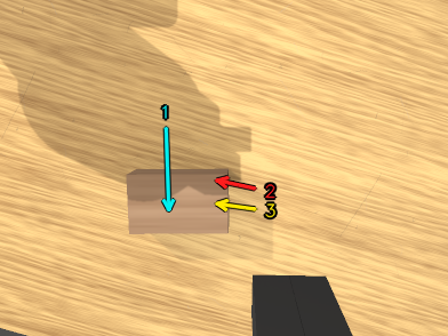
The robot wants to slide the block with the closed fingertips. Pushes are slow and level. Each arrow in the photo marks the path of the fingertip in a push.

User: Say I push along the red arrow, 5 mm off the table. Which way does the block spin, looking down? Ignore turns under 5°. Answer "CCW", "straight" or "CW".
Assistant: CCW
